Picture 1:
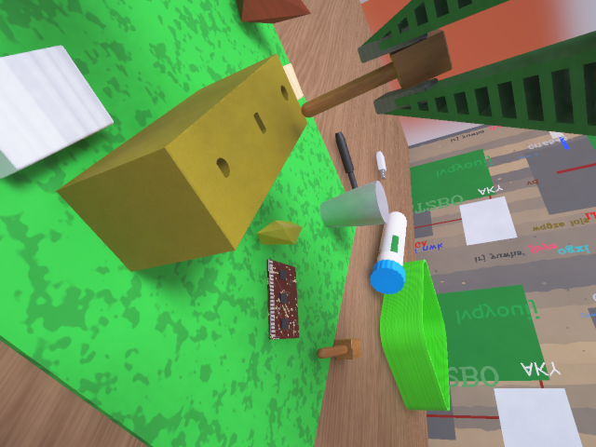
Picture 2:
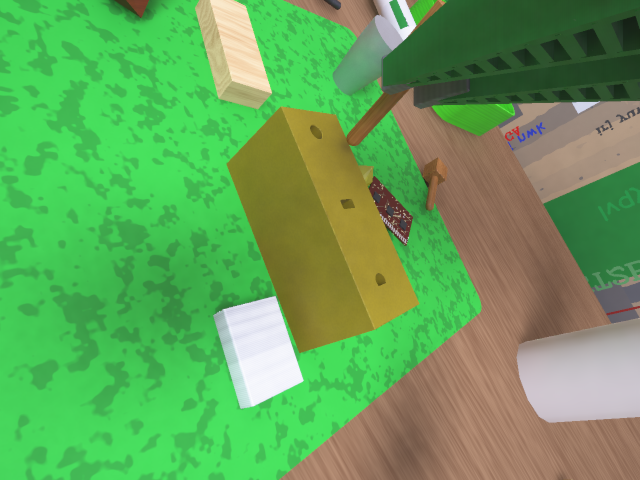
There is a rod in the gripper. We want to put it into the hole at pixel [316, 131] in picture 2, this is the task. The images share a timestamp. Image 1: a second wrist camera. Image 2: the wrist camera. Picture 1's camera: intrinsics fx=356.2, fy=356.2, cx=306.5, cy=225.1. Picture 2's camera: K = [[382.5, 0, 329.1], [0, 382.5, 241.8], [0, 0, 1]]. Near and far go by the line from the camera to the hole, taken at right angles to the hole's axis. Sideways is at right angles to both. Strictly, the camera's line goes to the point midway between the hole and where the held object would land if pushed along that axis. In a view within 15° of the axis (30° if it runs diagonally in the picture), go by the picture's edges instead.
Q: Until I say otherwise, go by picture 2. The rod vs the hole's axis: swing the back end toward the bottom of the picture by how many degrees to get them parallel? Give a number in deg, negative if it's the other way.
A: 8.8
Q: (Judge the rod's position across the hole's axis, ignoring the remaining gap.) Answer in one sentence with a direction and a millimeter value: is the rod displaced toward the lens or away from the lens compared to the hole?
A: It is displaced 3.1 mm away from the lens.
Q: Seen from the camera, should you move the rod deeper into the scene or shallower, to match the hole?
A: Shallower
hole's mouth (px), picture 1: [285, 93]
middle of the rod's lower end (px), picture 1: [302, 113]
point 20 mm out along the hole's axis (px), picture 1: [325, 76]
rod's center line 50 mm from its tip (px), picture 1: [418, 59]
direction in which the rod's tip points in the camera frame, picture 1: [-0.89, 0.31, 0.32]
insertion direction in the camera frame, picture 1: [-0.89, 0.19, 0.42]
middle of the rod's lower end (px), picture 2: [349, 143]
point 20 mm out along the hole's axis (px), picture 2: [349, 103]
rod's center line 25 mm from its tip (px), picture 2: [388, 99]
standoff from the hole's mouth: 7.4 mm
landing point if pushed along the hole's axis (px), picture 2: [337, 152]
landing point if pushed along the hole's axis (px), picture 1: [287, 118]
